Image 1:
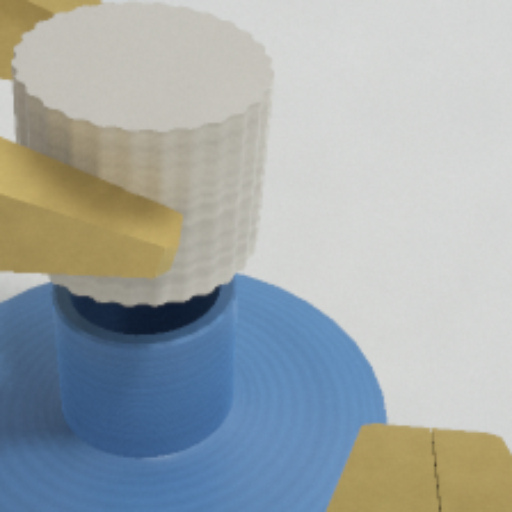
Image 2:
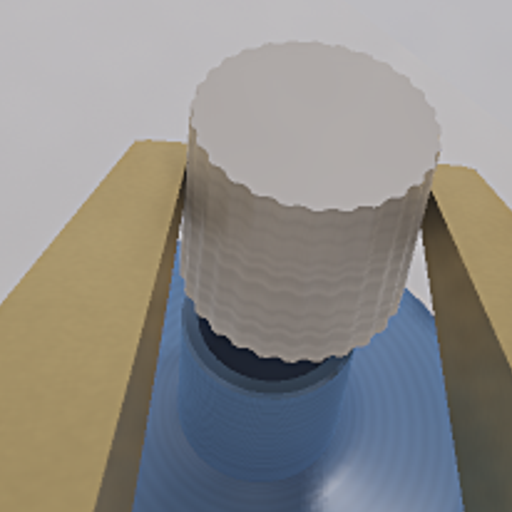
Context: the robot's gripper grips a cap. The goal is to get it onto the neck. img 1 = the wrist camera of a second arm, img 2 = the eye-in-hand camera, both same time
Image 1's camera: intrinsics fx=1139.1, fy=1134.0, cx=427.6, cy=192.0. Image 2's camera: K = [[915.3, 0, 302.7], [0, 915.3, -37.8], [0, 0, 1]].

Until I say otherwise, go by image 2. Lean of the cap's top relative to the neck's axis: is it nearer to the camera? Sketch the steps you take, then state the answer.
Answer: Bottom at [292, 261]
20 mm back along its center line: [313, 138]
If it were straight, that would be at [310, 143]
The difference has a component of 5.6 px further from the camera
At about 6.5 px/mm, that's 5.6 / 6.5 = 0.9 mm
Its top leans asin(0.9 / 20) = 3° that way, so its bottom points nearer to the camera
=> No

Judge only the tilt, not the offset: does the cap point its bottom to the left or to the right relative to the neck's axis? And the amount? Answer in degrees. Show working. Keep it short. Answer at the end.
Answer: Bottom at [292, 261]
20 mm back along its center line: [313, 138]
If it were straight, that would be at [310, 143]
The difference has a component of 2.3 px to the right
At about 9.13 px/mm, that's 2.3 / 9.13 = 0.3 mm
Its top leans asin(0.3 / 20) = 1° that way, so its bottom points to the left
=> Left, 1 deg
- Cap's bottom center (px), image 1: [142, 228]
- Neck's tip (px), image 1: [146, 284]
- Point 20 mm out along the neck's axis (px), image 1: [142, 153]
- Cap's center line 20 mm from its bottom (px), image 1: [146, 86]
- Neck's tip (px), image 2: [270, 313]
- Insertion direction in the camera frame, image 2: [-0.10, 0.83, 0.55]
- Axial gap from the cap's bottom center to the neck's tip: 10.3 mm
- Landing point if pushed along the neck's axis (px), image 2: [285, 314]
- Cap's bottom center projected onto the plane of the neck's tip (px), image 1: [144, 294]

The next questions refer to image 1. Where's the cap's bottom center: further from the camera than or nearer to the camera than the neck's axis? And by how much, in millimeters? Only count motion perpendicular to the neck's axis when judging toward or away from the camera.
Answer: Nearer, 1.8 mm

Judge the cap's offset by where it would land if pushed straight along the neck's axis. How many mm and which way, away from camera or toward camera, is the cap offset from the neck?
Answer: 1.8 mm toward the camera.
